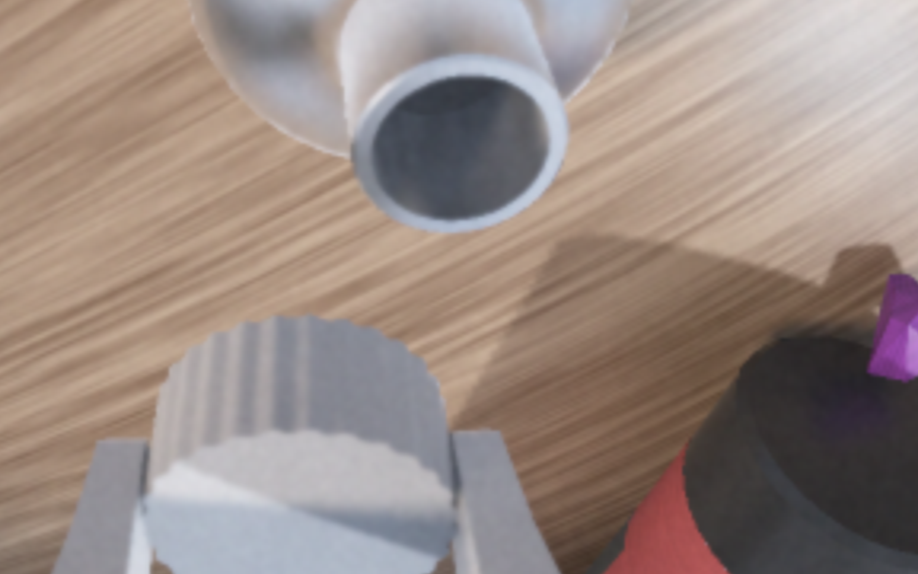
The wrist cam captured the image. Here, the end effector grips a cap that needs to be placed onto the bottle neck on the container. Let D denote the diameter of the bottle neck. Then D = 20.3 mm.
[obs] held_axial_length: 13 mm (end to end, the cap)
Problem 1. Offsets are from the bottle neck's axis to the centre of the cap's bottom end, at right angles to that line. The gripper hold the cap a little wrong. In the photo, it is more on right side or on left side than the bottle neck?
Left side
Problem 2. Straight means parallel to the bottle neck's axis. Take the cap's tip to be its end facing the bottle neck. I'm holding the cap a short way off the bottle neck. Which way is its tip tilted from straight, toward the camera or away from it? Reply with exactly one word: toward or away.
away
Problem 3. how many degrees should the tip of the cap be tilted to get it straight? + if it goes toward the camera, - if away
+2°
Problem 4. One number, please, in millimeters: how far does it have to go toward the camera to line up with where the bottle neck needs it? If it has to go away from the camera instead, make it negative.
+16 mm
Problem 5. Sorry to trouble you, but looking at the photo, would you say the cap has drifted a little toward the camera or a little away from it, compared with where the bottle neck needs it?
away
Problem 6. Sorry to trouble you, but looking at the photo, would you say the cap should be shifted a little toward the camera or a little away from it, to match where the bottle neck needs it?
toward
